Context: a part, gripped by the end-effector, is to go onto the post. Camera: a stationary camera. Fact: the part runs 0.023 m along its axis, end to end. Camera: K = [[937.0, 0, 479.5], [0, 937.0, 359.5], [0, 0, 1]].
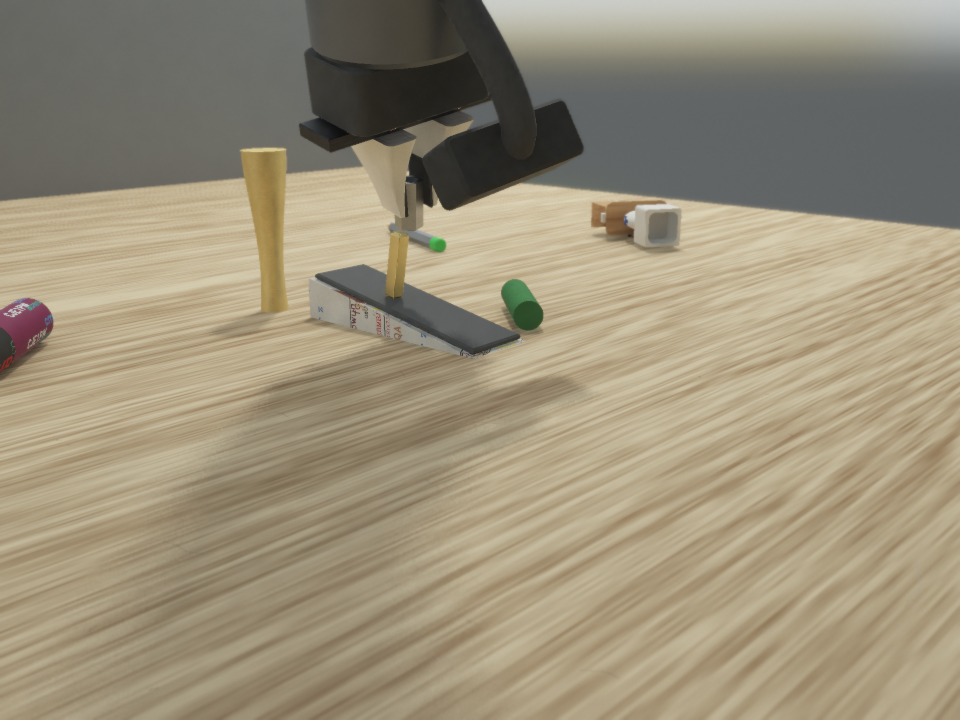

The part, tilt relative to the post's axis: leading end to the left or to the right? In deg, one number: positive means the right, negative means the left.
6

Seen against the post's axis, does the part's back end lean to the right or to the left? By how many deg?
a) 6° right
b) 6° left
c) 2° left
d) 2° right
b

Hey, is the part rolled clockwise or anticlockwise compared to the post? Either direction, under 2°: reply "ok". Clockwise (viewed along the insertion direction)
Anticlockwise

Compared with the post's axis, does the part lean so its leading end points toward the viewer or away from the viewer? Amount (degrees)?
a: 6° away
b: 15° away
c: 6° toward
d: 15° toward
a

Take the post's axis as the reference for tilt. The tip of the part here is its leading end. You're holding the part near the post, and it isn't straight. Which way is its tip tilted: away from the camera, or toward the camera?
away

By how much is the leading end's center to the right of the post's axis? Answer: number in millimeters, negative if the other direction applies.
3.9

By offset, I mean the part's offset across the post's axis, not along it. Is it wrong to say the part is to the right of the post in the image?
No

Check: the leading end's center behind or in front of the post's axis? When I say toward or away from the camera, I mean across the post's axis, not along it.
Behind

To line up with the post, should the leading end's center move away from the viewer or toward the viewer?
Toward
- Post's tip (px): (400, 232)
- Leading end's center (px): (409, 226)
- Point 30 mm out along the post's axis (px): (406, 168)
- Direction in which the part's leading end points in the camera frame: [-0.03, 0.86, 0.50]
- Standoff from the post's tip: 1.5 mm
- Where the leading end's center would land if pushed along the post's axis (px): (408, 229)
